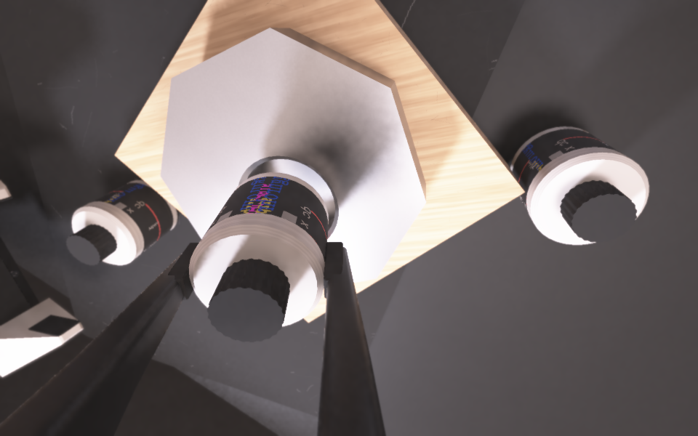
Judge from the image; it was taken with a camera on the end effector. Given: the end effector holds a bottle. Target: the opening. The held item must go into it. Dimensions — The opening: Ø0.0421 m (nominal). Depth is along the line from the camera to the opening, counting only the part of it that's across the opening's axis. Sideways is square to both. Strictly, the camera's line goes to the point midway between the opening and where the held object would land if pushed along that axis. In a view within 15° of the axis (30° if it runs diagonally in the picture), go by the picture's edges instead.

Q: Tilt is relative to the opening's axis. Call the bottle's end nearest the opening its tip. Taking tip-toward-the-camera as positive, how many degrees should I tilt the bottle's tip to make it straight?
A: 8 degrees
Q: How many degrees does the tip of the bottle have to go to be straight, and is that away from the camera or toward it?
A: 8°, toward the camera
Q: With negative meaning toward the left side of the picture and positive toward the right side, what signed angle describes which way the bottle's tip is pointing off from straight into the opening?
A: -10°
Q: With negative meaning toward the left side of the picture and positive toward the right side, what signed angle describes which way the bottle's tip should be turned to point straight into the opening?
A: +10°
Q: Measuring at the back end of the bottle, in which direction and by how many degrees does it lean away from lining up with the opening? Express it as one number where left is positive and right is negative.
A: -10°
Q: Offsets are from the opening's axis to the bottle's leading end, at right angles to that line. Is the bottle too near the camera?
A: Yes
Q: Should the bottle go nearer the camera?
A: No
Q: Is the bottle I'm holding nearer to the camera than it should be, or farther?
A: It's nearer than it should be.
